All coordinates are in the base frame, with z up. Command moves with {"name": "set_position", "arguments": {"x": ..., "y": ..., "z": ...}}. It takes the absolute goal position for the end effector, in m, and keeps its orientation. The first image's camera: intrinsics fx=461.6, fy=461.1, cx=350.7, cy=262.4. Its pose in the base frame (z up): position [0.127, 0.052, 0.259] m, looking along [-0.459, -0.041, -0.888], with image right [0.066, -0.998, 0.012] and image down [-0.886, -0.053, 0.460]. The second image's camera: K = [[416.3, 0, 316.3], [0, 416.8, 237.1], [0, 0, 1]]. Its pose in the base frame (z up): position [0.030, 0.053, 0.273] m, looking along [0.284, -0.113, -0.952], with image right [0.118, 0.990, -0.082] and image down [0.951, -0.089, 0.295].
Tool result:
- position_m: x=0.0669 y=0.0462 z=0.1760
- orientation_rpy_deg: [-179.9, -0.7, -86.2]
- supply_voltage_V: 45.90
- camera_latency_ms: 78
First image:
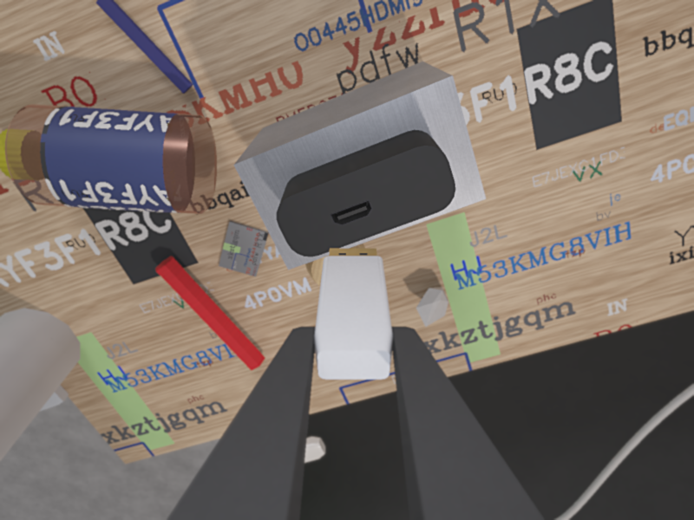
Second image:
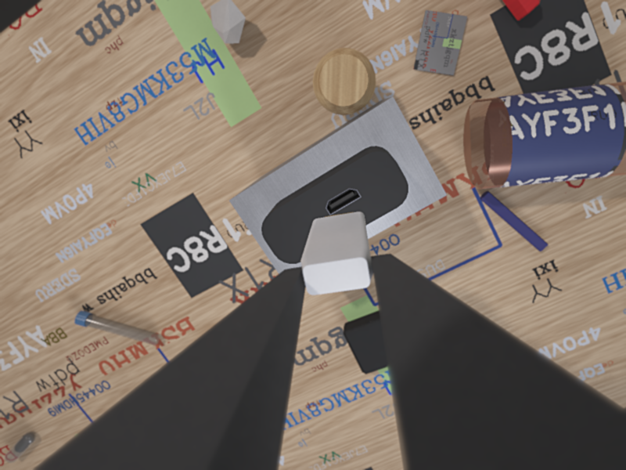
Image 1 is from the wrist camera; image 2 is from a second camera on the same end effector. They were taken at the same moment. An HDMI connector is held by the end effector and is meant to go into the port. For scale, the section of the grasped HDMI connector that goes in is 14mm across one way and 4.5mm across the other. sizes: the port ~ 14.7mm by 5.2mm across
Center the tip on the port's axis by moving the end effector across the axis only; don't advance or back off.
{"name": "set_position", "arguments": {"x": 0.0670, "y": 0.0460, "z": 0.1760}}
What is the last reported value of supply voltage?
45.90 V
